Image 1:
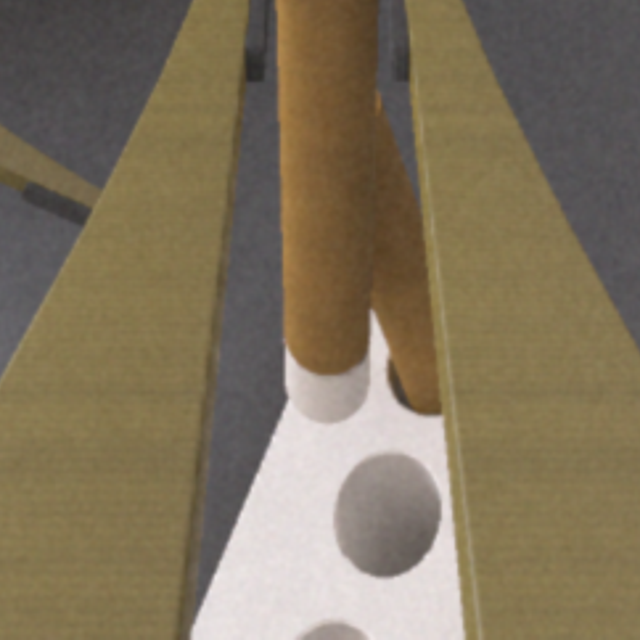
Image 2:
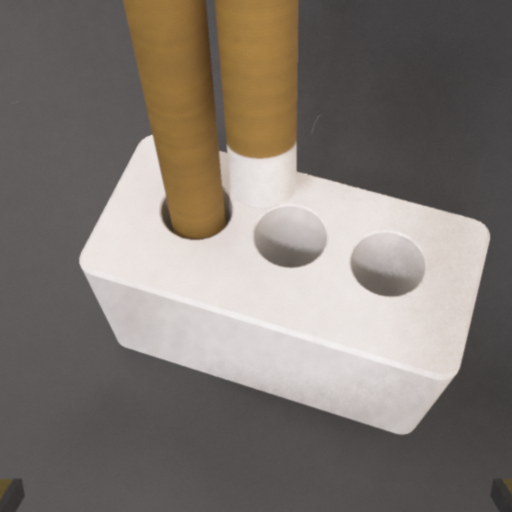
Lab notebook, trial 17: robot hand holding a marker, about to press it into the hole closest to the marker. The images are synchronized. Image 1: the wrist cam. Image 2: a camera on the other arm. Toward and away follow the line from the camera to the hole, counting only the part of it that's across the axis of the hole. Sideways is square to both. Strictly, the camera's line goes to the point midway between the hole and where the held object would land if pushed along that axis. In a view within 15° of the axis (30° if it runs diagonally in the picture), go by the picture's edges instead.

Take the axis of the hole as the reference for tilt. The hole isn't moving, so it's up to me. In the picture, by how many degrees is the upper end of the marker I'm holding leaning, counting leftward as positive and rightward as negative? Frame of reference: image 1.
-15°
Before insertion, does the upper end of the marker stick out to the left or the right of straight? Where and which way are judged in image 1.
right
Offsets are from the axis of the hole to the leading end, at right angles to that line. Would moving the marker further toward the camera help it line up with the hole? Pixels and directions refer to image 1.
Yes
